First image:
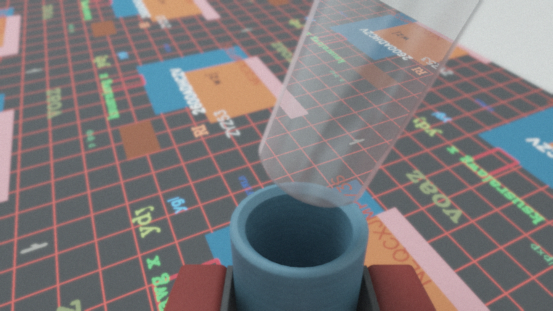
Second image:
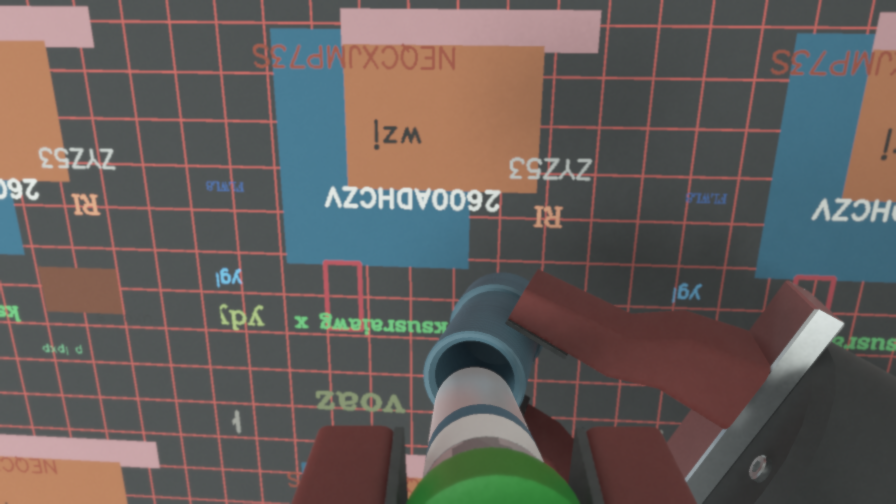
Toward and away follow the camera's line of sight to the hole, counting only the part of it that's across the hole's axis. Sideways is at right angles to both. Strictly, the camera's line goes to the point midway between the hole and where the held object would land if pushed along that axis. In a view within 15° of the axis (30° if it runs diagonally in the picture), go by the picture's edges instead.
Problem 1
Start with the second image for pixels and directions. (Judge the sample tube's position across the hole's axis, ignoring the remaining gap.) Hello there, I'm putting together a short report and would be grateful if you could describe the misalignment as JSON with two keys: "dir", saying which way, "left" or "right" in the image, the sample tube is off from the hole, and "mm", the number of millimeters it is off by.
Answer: {"dir": "right", "mm": 2.3}
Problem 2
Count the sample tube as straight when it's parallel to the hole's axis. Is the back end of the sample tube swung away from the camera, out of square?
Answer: No
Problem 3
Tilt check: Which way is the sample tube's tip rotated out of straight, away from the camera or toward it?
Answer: The tip is rotated 18.2° away from the camera.
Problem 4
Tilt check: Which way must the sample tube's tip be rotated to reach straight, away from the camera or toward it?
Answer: The tip must be rotated 18.2° toward the camera.
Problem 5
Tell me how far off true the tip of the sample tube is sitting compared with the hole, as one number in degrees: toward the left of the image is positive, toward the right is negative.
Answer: 6.2°
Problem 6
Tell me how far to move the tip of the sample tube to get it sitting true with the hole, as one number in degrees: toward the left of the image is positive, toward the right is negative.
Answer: -6.2°
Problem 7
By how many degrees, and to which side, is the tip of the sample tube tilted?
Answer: 6.2° to the left
